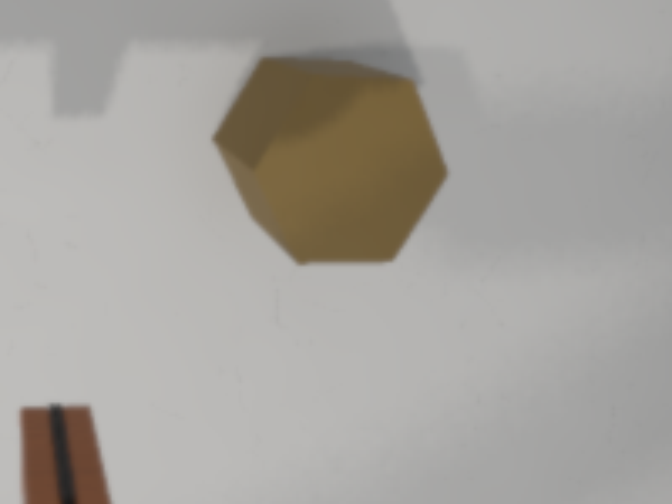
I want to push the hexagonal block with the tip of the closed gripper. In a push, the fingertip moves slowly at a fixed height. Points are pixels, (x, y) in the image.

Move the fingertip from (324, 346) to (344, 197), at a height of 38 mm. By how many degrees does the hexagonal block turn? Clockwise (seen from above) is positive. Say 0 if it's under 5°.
0
